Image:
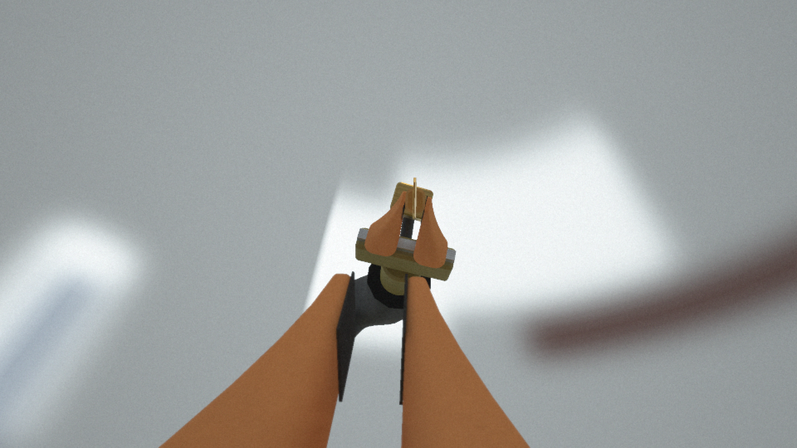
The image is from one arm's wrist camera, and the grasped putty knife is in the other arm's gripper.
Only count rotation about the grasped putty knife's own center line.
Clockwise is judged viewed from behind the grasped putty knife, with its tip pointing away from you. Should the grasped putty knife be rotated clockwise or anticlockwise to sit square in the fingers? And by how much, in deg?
Anticlockwise, 11.8°
